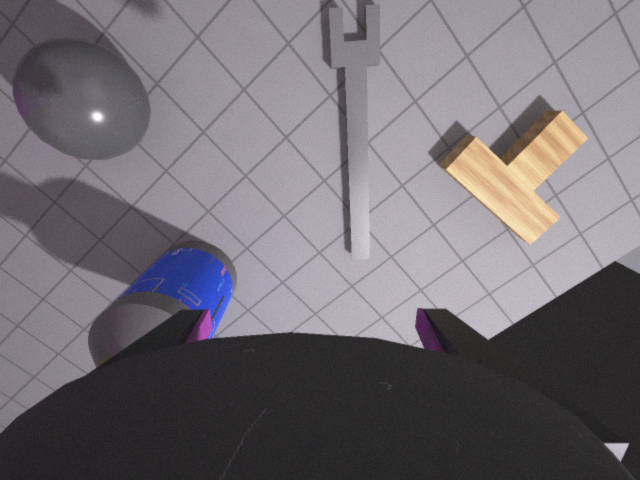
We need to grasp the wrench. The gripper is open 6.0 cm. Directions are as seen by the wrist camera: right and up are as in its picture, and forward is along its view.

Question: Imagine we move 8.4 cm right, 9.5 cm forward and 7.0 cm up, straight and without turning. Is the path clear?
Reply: Yes.

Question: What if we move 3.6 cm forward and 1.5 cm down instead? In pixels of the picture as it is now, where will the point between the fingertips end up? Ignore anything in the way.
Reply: (315, 334)

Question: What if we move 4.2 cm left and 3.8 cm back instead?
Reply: (76, 367)

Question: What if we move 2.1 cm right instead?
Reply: (385, 317)

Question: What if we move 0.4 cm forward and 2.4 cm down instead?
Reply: (313, 393)
